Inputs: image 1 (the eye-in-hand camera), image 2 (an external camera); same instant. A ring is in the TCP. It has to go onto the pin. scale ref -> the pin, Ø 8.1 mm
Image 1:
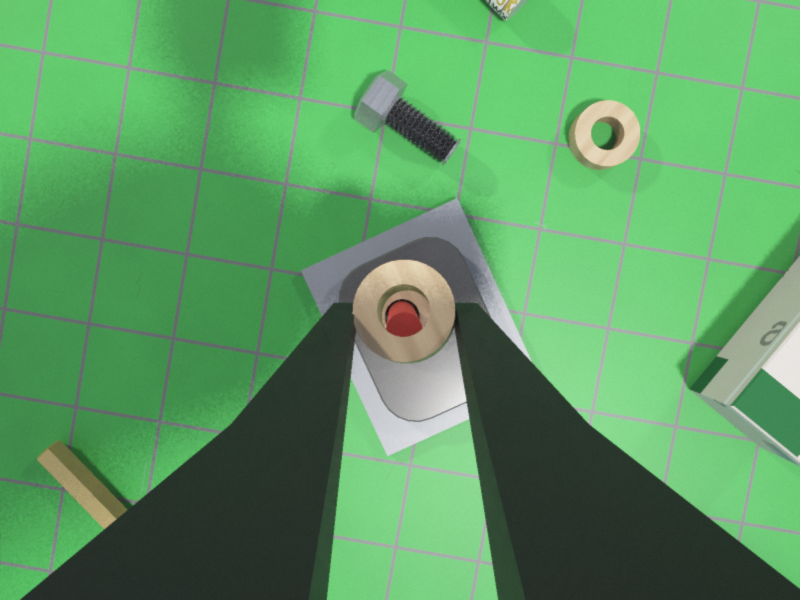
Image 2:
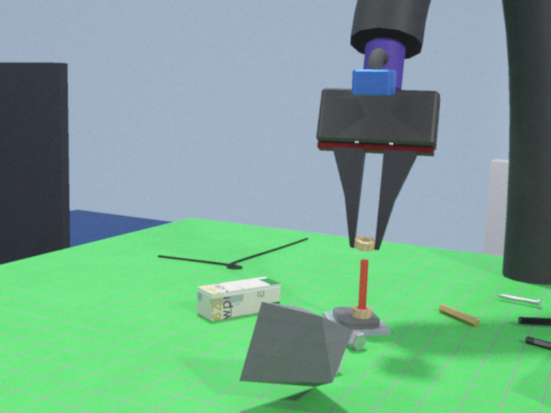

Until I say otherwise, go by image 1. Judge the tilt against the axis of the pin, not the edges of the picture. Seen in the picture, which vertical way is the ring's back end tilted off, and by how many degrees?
Up, 10°

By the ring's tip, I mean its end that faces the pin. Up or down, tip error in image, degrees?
Down 10°

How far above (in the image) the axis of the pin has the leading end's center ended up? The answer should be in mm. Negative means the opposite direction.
4.3

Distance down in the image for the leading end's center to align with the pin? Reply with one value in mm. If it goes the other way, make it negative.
4.3

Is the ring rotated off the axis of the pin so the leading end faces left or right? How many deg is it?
right, 5 degrees

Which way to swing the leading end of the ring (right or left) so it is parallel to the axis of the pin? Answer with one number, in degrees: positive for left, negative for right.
5

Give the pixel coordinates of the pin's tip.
(404, 330)

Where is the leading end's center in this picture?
(406, 315)

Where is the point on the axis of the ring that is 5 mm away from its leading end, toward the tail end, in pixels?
(404, 312)

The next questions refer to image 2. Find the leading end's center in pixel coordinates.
(364, 247)

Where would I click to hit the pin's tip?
(364, 259)

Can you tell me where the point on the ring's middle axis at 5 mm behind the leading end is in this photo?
(364, 243)

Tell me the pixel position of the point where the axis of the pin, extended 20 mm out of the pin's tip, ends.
(365, 239)

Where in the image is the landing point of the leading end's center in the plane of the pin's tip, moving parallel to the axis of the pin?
(363, 260)

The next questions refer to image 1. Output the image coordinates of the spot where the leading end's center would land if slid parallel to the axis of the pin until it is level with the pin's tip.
(405, 311)

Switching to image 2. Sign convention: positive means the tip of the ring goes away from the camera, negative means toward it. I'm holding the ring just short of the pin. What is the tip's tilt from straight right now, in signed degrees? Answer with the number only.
11
